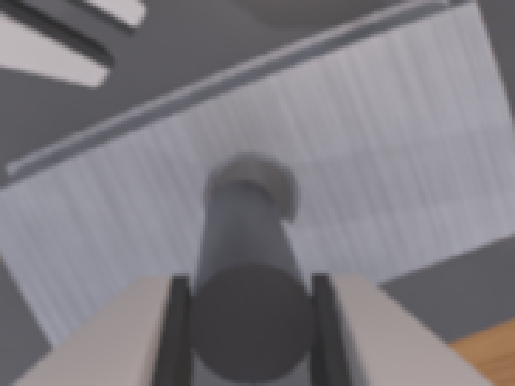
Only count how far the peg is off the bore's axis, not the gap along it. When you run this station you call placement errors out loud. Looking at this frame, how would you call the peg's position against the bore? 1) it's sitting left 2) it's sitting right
1
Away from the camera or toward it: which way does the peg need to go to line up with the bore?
toward
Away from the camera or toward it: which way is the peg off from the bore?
away
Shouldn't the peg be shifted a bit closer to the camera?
Yes
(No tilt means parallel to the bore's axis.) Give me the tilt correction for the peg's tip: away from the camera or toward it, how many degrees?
Toward the camera, 11°
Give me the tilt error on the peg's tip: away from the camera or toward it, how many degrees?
Away from the camera, 11°
